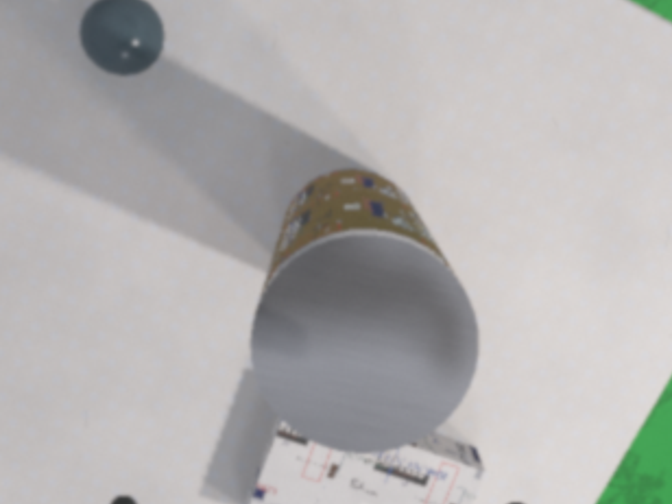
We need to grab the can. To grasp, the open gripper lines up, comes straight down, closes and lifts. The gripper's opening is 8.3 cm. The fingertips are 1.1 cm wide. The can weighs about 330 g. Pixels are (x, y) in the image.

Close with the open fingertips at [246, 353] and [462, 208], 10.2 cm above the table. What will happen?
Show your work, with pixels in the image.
Way in: clear.
The fingers overlap it by 2.0 cm from their tips.
Width at the pads: 6.3 cm
Once gripped, the pads press on it about 10° from head-on.
Weight: about 330 g
Center of mass: [356, 277], 1.1 cm horizontally from the middle of where it's gripped
The pads can hold that.
Answer: It's held firmly, and lifts cleanly.
